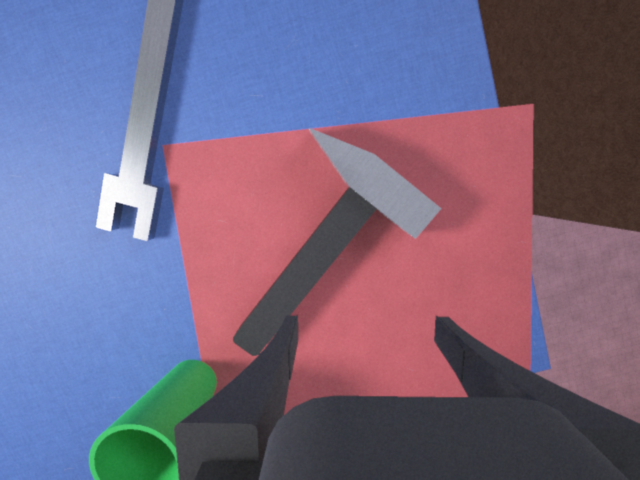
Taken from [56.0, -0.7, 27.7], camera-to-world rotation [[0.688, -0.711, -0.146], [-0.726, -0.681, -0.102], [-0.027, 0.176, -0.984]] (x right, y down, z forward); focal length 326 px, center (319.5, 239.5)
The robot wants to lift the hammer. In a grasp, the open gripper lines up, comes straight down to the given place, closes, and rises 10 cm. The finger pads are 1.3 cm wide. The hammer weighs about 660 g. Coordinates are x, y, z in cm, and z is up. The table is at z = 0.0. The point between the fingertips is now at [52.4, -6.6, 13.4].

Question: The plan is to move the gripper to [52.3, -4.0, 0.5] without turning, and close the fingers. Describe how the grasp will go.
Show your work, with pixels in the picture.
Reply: Open fingertips: [289, 241] and [363, 241]
Their height above the table: 0.5 cm
Way in: clear.
The fingers overlap it by 1.7 cm from their tips.
Width at the pads: 4.3 cm
Once gripped, the pads press on it about 20° from head-on.
Weight: about 660 g
Center of mass: [371, 193], 5.4 cm horizontally from the middle of where it's gripped
That's more twist than the pads can resist.
Answer: It swings in the fingers, since they grip too far from its center of mass.

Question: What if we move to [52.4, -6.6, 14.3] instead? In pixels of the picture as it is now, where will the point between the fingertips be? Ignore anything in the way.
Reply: [368, 336]

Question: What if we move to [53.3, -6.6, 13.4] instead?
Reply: [380, 314]
